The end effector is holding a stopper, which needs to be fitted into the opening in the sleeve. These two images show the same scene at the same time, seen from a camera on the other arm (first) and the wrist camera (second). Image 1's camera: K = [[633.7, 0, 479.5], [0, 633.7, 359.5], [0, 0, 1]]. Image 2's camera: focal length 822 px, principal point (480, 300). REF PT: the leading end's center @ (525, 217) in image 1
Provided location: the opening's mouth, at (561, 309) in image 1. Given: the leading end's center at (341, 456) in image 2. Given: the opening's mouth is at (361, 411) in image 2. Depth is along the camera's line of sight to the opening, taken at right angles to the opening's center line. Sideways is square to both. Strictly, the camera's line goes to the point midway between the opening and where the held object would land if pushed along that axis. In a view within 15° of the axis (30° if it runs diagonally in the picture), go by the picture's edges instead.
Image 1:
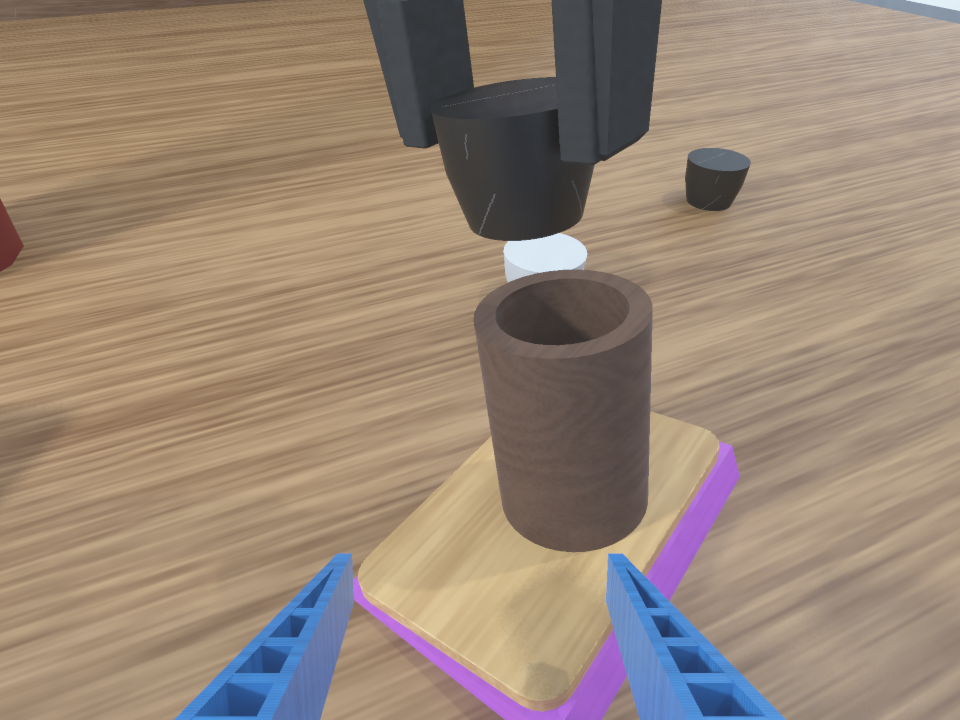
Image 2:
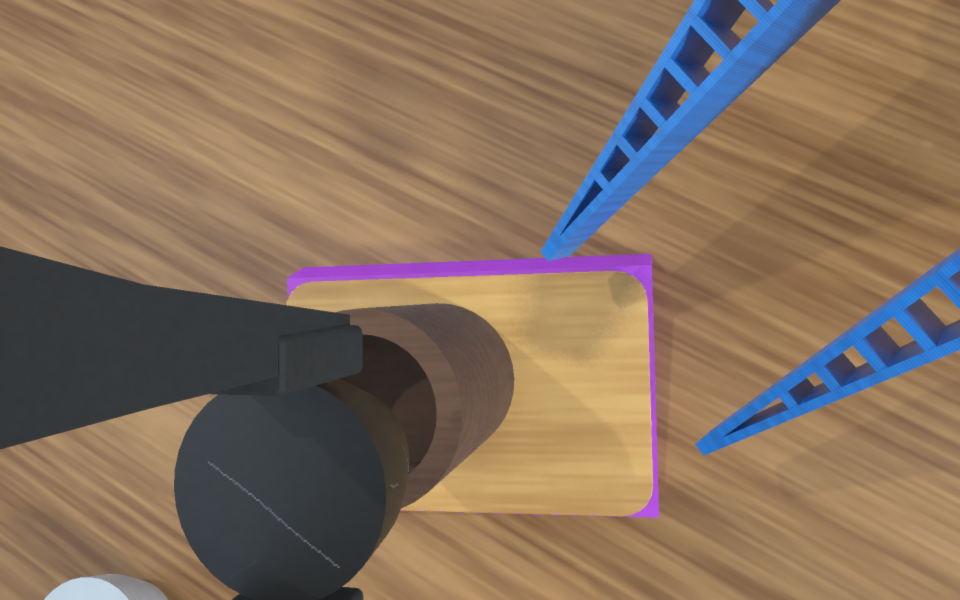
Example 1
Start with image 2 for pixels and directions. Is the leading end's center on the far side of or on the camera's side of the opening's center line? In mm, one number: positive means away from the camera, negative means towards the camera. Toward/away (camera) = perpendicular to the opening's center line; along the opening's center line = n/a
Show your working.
Image 2: leading end at (341, 456), opening at (361, 411)
Image 1: leading end at (525, 217), opening at (561, 309)
Let g be the gap along the axis, d the offset away from image 2's camera, and s the offset downward in image 2
s ≈ 5.8 mm
In image 2 it looks 6.0 mm out along the axis: 0.37 g + 0.93 d - 0.04 s = 6.0
In image 1 it looks 20.0 mm out along the axis: 0.87 g + 0.49 d + 0.08 s = 20.0
Solving: g = 24.1 mm, d = -2.9 mm
So: -2.9
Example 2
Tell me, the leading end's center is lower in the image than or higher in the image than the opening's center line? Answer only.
lower
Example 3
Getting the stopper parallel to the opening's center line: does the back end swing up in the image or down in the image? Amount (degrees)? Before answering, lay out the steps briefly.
Leading end at (341, 456)
20 mm back along its center line: (290, 483)
If it were straight, that would be at (290, 483)
The difference has a component of 0.0 px up in the image
At about 6.79 px/mm, that's 0.0 / 6.79 = 0.0 mm
Its back end leans asin(0.0 / 20) = 0° that way
So: 0°
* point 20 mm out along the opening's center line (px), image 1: (555, 229)
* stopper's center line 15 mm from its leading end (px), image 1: (519, 146)
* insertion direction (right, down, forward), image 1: [0.13, 0.83, 0.55]
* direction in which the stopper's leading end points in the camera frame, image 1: [0.13, 0.83, 0.55]
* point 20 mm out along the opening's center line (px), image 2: (322, 428)
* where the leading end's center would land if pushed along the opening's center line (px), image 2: (386, 432)
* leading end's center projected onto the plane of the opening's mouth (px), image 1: (534, 315)
